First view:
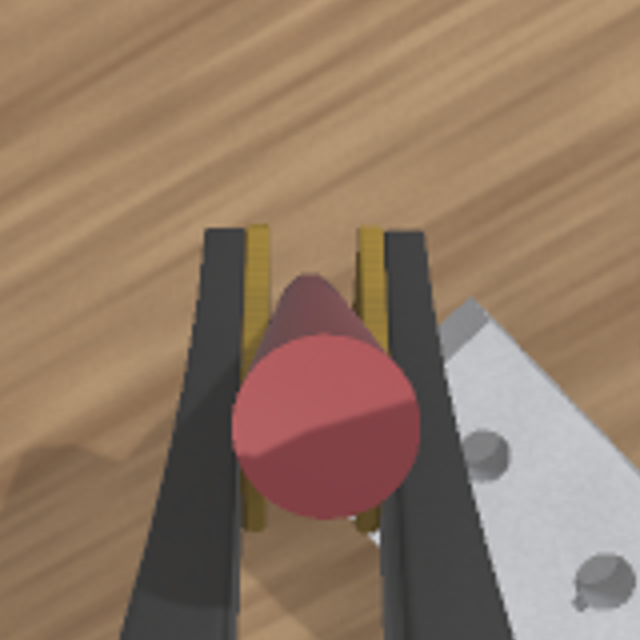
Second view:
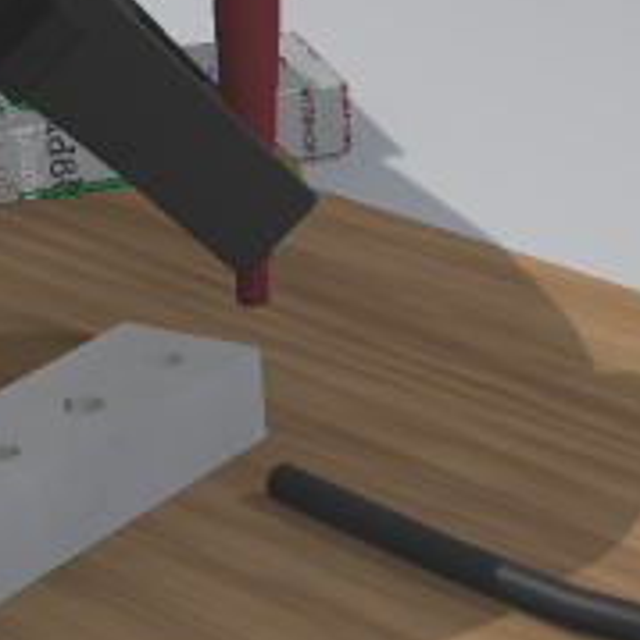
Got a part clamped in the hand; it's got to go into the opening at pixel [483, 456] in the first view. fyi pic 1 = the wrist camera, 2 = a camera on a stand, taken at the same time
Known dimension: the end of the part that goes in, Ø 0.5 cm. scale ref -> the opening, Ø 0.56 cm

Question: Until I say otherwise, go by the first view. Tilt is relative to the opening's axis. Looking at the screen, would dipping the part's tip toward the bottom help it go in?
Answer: No
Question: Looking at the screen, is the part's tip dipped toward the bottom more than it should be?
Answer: Yes
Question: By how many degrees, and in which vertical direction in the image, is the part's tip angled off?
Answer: 2.9° down
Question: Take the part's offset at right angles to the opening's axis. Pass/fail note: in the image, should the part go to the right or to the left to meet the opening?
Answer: To the right
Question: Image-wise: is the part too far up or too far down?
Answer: Too far up
